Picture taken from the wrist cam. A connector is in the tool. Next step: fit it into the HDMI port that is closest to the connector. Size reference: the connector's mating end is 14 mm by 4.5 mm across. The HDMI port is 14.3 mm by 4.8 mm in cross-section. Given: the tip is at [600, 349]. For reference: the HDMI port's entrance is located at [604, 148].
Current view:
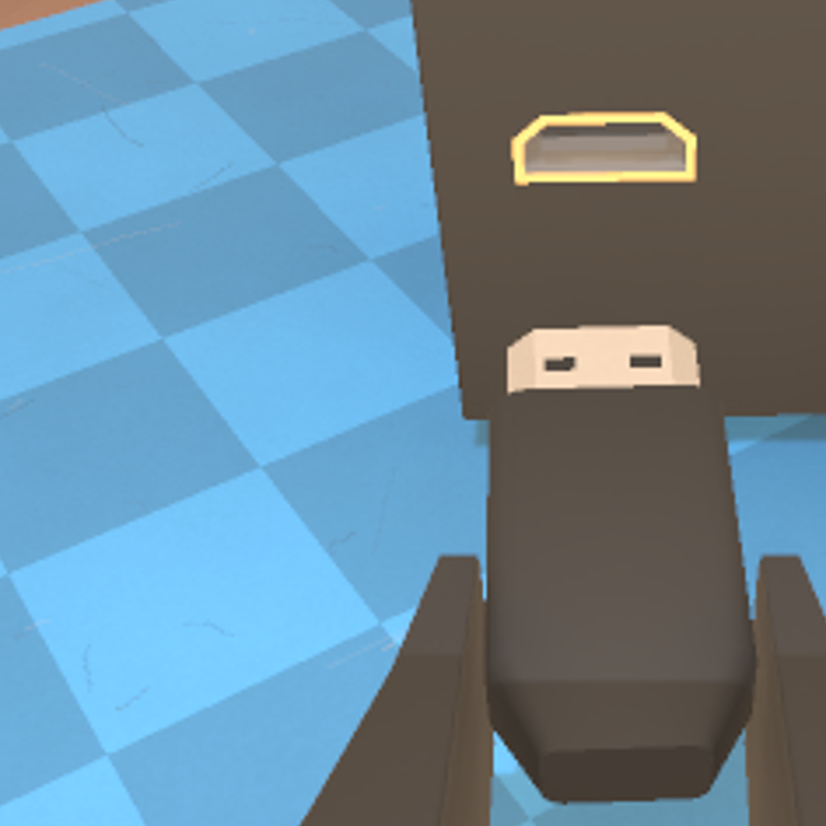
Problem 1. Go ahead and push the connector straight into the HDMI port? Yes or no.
No. Swing the connector's rear end 3° left, pivoting on its tip. Then guide it straight in.
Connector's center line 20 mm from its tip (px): [612, 544]
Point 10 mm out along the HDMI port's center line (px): [603, 210]
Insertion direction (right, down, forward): [0.00, -0.72, 0.70]
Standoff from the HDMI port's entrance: 28.8 mm
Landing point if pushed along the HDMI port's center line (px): [604, 147]
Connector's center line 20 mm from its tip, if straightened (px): [597, 537]
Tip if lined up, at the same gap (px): [600, 350]
